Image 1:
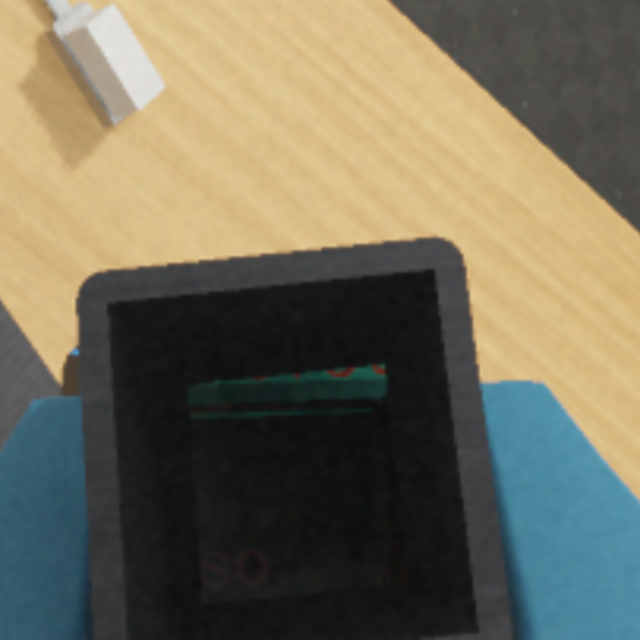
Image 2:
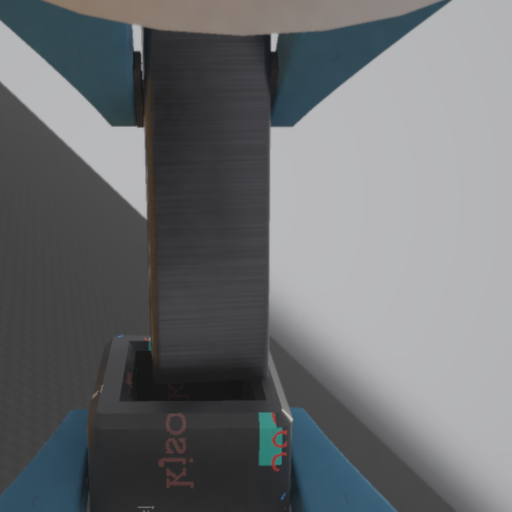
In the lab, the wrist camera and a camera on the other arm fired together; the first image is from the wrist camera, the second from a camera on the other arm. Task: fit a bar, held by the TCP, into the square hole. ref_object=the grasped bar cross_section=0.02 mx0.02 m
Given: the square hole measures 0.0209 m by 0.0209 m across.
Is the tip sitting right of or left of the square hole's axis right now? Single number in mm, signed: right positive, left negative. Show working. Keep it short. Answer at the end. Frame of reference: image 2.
Tip at x=205, y=356, square hole at x=190, y=367
Gap along the axis ≈ 0.3 mm
Pushed straight in, it lands at x=205, y=357
Its miss has a component of 14.8 px right
Scale that way ≈ 5.48 px/mm
Offset = 14.8 / 5.48 = 2.7 mm
Final answer: 2.7

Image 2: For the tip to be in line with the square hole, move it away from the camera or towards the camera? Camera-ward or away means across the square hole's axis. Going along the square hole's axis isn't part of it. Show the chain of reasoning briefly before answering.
Tip at x=205, y=356, square hole at x=190, y=367
Gap along the axis ≈ 0.3 mm
Pushed straight in, it lands at x=205, y=357
Its miss has a component of 10.0 px away from the camera
Scale that way ≈ 2.43 px/mm
Offset = 10.0 / 2.43 = 4.1 mm
Final answer: Towards

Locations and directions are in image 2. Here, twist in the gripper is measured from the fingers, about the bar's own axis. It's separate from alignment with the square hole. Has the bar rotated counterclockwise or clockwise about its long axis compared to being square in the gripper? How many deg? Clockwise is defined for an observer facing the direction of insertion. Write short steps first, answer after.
Across its tip, its midline runs from x=151, y=358 to x=259, y=353
Square in the fingers, that would run from x=151, y=357 to x=259, y=355
So it's rolled about 4° counterclockwise
Final answer: Counterclockwise, 4°

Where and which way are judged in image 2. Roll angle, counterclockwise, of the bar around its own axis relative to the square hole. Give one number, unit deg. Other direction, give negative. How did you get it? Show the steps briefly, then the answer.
Across its tip, its midline runs from x=151, y=358 to x=259, y=353
Matched to the square hole, that would run from x=151, y=357 to x=259, y=355
So it's rolled about 4° counterclockwise
Final answer: 4

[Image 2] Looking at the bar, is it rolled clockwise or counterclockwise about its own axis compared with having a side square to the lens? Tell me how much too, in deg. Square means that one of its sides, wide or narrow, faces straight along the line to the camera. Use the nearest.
Counterclockwise, 6°

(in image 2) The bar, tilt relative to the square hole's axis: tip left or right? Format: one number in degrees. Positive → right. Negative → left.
1
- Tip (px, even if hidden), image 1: x=295, y=482
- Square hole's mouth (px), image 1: x=262, y=536
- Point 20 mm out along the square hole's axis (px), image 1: x=261, y=539
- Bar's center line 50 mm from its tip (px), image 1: x=290, y=470
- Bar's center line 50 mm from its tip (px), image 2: x=202, y=82
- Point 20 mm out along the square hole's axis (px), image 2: x=190, y=260
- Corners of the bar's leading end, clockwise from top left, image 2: x=150, y=337, x=249, y=332, x=270, y=378, x=153, y=384
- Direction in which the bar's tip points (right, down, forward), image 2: [0.02, 0.98, 0.19]
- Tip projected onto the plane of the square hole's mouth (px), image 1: x=295, y=482

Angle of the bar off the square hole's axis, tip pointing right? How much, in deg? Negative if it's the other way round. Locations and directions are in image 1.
1
